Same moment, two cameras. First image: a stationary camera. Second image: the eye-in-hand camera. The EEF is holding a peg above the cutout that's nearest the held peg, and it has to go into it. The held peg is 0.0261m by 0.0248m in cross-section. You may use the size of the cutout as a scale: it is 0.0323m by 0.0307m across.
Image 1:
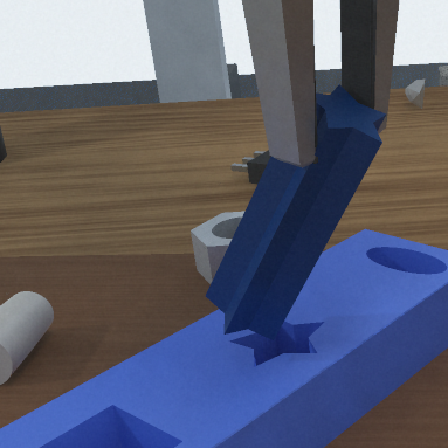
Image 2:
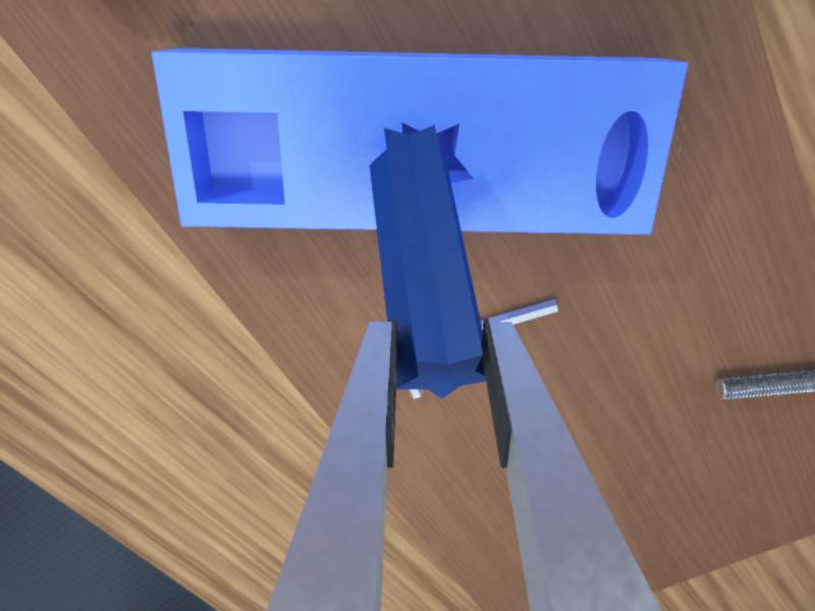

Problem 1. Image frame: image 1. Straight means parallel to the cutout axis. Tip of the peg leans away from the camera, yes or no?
Yes
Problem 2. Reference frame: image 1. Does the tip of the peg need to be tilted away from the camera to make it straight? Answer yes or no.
no
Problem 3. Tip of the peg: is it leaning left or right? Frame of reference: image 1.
Left.
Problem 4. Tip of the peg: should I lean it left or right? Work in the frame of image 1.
Right.
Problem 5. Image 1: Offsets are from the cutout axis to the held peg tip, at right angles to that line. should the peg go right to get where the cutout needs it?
yes
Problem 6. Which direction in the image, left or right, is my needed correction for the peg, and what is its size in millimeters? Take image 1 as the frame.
Right, 9.5 mm
